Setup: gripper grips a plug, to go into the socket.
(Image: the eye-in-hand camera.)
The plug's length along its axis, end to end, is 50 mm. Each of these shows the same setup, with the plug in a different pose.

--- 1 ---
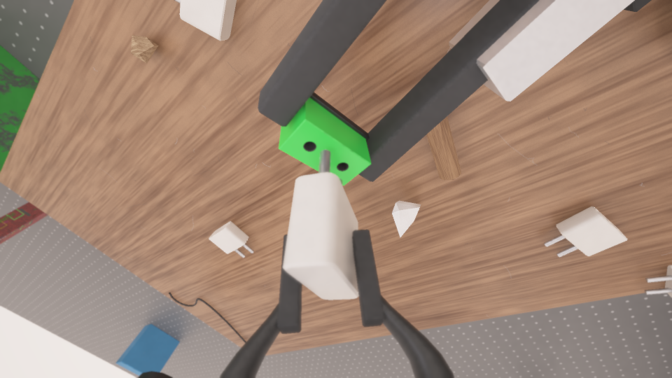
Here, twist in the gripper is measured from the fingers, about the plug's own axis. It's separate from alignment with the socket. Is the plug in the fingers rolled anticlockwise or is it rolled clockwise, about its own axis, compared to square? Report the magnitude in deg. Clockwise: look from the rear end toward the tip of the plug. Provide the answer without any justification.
Anticlockwise, 16°
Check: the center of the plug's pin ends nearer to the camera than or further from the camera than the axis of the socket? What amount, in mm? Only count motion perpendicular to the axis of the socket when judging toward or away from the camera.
Further, 0.5 mm
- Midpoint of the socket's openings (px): (327, 157)
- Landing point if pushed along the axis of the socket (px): (331, 157)
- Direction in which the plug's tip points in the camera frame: [0.02, -0.82, 0.57]

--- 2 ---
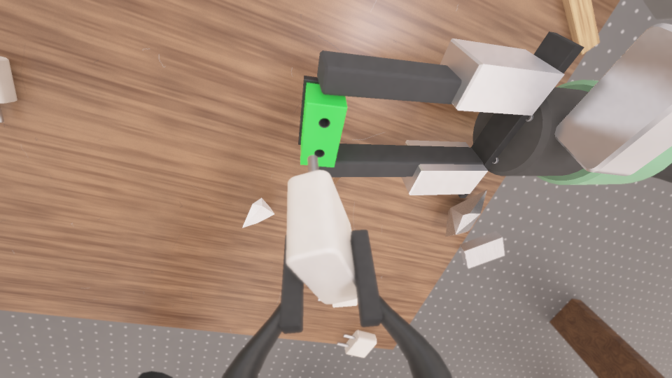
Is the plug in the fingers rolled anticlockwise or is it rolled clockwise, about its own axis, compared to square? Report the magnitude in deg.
Anticlockwise, 15°
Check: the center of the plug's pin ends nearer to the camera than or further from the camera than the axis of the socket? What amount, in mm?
Nearer, 0.3 mm
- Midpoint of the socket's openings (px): (321, 139)
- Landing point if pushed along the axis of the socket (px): (318, 138)
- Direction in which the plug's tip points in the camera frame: [-0.12, -0.74, 0.66]

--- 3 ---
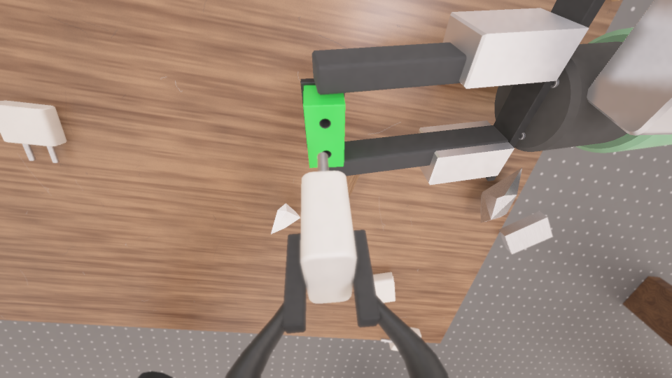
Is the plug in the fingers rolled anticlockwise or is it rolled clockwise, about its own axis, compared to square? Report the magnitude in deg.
0°
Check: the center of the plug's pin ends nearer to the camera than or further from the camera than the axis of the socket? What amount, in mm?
Nearer, 0.9 mm
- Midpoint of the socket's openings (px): (325, 139)
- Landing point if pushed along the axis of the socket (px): (321, 138)
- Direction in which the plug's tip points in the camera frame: [-0.08, -0.77, 0.64]

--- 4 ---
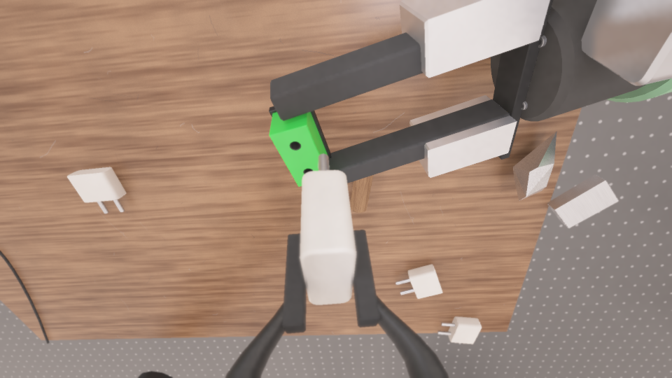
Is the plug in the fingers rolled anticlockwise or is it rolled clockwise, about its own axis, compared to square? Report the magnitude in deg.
0°
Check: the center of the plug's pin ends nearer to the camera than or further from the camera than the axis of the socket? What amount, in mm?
Nearer, 10.4 mm
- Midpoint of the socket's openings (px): (302, 159)
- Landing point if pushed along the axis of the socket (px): (322, 143)
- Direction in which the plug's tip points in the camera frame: [-0.08, -0.74, 0.67]

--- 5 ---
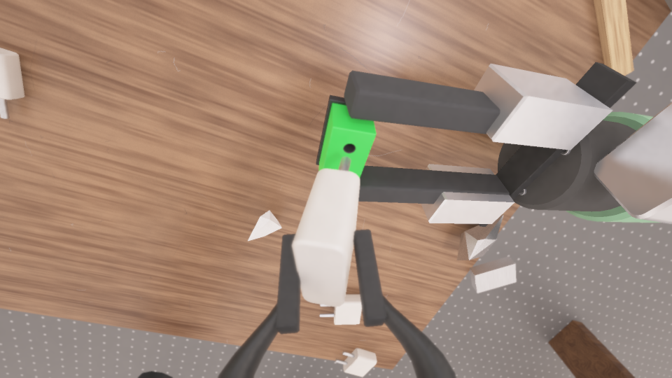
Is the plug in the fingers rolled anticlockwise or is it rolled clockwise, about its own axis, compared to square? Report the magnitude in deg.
0°
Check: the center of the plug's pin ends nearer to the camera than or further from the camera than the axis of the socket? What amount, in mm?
Nearer, 0.1 mm
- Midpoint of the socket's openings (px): (344, 164)
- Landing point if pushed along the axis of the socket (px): (344, 164)
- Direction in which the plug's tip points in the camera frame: [0.17, -0.69, 0.70]

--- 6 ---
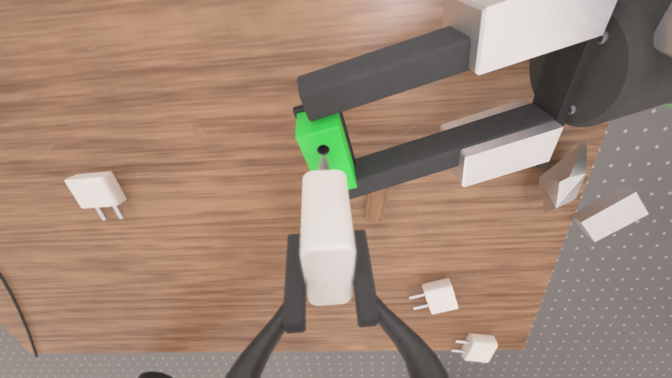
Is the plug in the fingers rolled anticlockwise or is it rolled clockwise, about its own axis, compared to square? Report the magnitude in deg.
0°
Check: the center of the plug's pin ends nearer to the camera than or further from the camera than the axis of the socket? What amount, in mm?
Nearer, 0.6 mm
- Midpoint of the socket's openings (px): (329, 165)
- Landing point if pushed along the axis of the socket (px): (323, 164)
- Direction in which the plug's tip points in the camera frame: [-0.07, -0.72, 0.69]

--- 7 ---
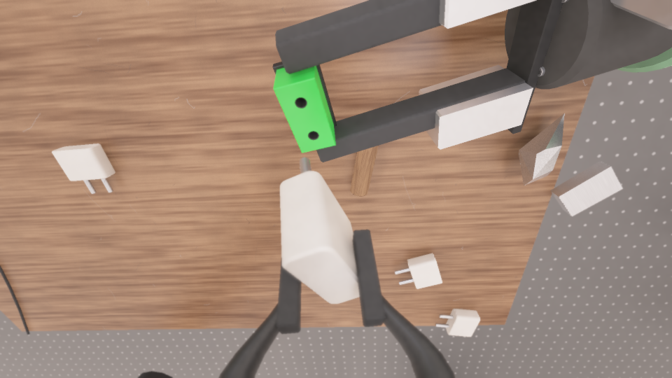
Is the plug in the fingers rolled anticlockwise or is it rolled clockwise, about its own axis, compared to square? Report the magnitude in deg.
Anticlockwise, 21°
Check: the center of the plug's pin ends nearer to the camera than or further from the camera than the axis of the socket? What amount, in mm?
Further, 10.1 mm
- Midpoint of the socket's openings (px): (307, 120)
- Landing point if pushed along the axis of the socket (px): (313, 137)
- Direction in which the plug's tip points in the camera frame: [-0.17, -0.72, 0.68]

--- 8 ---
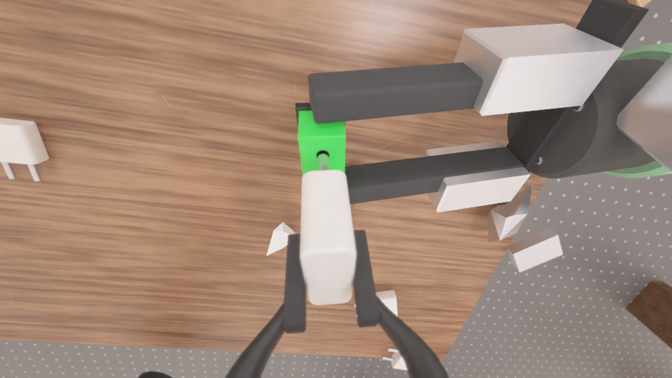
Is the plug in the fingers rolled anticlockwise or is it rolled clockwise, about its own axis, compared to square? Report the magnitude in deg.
0°
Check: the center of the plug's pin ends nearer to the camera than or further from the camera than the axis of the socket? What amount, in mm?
0.0 mm
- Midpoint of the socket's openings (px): (323, 171)
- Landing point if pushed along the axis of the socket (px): (323, 171)
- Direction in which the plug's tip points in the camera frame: [-0.08, -0.73, 0.67]
